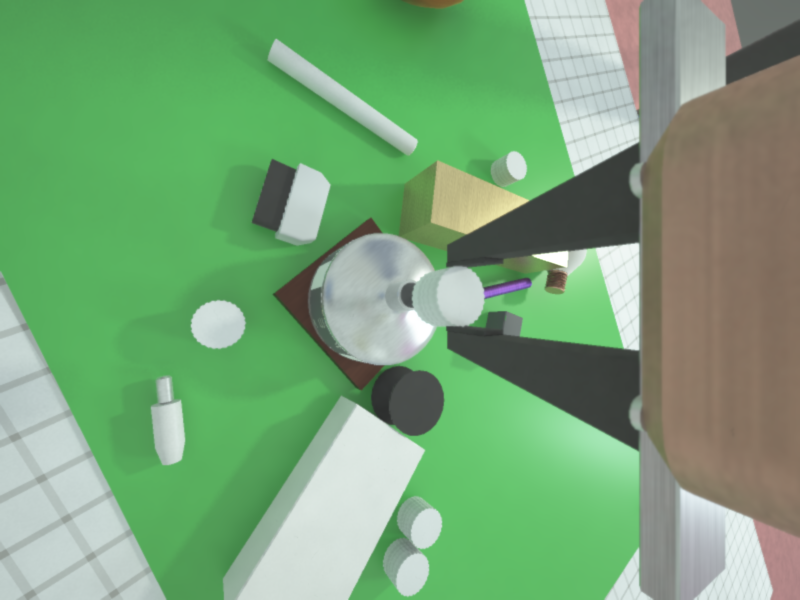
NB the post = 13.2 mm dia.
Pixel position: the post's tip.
(411, 295)
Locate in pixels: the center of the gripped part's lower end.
(435, 298)
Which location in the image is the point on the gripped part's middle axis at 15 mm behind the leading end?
(461, 296)
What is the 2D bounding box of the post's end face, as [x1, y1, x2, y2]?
[397, 279, 424, 310]
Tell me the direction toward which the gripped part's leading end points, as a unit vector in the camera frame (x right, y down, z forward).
[-0.49, 0.07, 0.87]
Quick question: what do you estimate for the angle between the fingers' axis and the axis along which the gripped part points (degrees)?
4.0 deg
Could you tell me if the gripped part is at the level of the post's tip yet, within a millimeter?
no
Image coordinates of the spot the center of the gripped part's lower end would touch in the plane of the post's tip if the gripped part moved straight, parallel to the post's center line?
(408, 301)
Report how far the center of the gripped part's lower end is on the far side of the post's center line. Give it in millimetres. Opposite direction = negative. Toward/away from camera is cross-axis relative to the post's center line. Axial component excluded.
-1.8
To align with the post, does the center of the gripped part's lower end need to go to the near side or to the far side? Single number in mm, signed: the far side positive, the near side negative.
1.8
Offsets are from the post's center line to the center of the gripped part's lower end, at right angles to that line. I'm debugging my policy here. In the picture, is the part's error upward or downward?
Downward
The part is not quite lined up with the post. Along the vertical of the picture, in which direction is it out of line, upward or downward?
Downward
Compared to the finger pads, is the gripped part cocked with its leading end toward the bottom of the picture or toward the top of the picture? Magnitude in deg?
down, 4.0 deg
